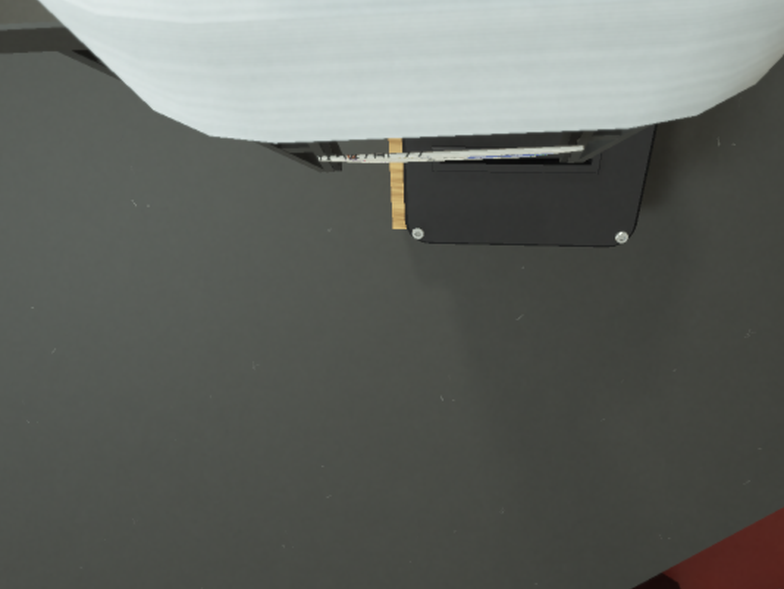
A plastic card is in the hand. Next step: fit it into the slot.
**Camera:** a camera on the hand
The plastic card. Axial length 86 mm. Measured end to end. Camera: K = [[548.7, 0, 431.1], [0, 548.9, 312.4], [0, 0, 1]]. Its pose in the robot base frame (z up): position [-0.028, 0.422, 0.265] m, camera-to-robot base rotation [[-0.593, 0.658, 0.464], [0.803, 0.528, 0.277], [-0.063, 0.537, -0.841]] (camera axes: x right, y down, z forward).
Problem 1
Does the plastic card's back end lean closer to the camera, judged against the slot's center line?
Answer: yes
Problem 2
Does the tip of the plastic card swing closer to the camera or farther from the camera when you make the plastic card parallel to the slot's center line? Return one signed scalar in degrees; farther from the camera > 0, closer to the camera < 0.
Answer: -17
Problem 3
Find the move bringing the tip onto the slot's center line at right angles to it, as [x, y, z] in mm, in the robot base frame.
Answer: [-11.8, 20.9, 0.0]
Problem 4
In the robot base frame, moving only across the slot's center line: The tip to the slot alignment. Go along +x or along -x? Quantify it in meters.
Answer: -x, 0.0118 m
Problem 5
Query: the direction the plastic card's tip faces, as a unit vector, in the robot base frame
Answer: [0.26, 0.16, -0.95]
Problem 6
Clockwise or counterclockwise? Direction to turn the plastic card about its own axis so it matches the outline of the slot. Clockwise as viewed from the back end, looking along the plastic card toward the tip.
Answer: clockwise
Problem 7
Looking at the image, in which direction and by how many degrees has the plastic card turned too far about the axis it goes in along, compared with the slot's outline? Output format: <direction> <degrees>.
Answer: counterclockwise 3
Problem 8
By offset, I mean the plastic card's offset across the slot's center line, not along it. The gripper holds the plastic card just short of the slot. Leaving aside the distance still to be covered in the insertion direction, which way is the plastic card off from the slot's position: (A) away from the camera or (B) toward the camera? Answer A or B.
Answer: B
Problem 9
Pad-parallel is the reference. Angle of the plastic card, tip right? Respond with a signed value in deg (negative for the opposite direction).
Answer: 0
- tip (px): (449, 158)
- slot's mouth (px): (515, 161)
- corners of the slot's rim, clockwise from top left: (439, 156), (592, 158), (591, 165), (439, 163)
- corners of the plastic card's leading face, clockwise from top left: (378, 160), (522, 154), (522, 157), (378, 163)
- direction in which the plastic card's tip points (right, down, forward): [0.03, -0.26, 0.97]
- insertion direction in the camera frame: [0.06, -0.54, 0.84]
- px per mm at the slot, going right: 2.7
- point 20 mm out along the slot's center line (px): (519, 179)
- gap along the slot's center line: 0.0086 m
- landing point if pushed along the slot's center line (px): (450, 151)
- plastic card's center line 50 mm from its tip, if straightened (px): (443, 213)
